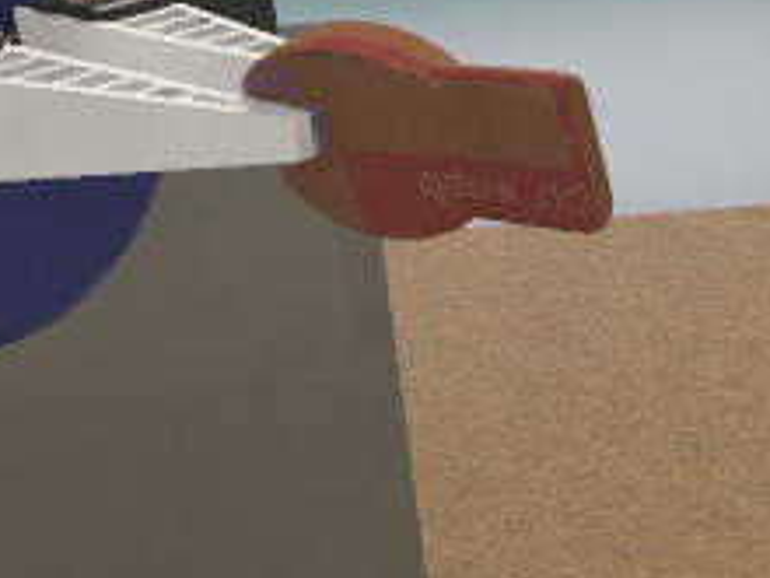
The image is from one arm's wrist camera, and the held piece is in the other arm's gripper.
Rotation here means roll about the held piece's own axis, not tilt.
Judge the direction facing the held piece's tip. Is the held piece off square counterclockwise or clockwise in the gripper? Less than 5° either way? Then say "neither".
counterclockwise
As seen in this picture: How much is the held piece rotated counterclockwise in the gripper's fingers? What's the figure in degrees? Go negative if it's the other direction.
14
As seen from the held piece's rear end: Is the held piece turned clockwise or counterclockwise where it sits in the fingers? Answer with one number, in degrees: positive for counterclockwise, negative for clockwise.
-14
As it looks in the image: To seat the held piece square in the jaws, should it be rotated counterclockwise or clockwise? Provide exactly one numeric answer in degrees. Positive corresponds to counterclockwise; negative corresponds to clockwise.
-14
